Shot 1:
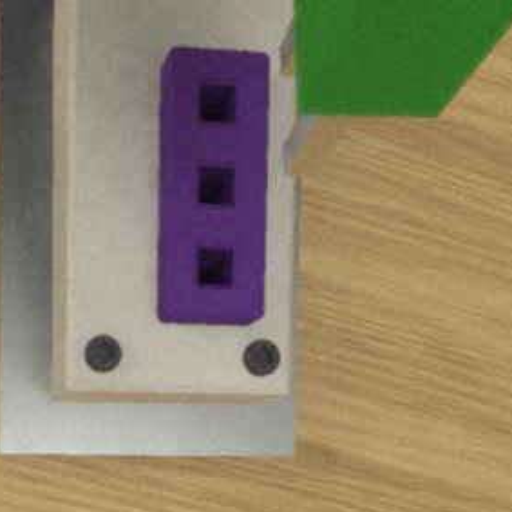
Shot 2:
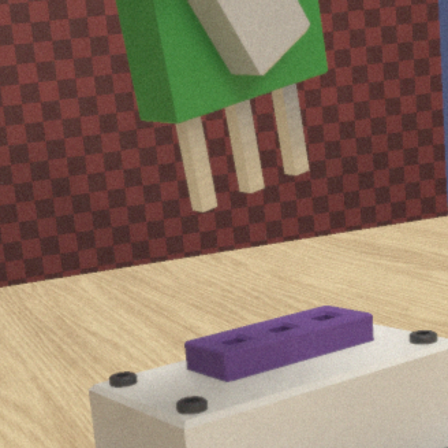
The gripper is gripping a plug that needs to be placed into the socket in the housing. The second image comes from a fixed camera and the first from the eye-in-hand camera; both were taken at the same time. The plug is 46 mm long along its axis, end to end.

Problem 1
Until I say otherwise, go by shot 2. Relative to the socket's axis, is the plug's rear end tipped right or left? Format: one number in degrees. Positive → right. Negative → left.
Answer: -5
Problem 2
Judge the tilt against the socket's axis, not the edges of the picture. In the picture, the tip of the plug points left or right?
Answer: right
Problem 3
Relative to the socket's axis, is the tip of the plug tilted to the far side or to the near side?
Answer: Far side
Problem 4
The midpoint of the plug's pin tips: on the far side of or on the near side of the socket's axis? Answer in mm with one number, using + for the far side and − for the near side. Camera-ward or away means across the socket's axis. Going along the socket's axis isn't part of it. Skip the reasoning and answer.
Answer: -2.5
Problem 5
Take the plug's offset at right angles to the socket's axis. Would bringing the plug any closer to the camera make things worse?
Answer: Yes
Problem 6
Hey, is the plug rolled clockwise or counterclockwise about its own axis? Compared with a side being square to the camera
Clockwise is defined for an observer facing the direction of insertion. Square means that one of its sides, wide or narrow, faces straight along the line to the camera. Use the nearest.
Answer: Counterclockwise
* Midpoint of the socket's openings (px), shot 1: (218, 184)
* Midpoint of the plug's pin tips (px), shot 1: (295, 62)
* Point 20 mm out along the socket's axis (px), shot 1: (265, 132)
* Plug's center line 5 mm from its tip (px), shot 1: (309, 33)
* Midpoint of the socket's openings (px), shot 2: (279, 327)
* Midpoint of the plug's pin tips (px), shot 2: (252, 189)
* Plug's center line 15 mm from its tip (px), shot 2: (239, 117)
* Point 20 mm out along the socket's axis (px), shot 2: (271, 233)
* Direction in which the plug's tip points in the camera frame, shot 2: [0.21, 0.91, 0.36]
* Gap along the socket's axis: 29.8 mm
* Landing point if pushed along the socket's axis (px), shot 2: (264, 331)
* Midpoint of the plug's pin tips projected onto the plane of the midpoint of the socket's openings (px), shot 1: (218, 156)
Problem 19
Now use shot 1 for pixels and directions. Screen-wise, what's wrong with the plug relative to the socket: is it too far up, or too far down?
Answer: It's too far up on the screen.
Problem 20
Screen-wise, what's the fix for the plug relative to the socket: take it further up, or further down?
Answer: Take it further down on the screen.
